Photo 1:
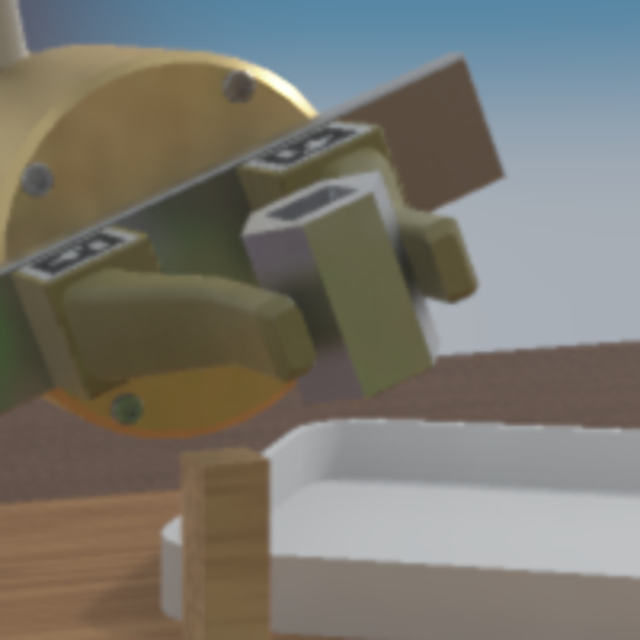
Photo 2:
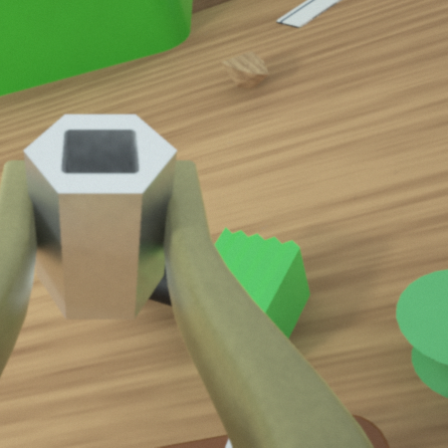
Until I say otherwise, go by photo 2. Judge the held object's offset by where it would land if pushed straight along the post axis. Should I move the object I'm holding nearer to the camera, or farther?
I should move it nearer.
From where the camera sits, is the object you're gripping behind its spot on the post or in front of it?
Behind
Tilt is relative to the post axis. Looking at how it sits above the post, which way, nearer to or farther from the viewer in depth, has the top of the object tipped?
Toward the viewer
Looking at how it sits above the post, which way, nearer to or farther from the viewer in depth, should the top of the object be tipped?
Away from the viewer
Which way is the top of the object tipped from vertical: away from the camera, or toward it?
toward
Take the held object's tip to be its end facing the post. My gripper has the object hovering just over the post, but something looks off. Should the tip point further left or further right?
Further right.
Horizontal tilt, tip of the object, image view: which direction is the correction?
Right
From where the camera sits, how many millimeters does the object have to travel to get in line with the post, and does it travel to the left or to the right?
14.0 mm, to the right
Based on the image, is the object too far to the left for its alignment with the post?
Yes
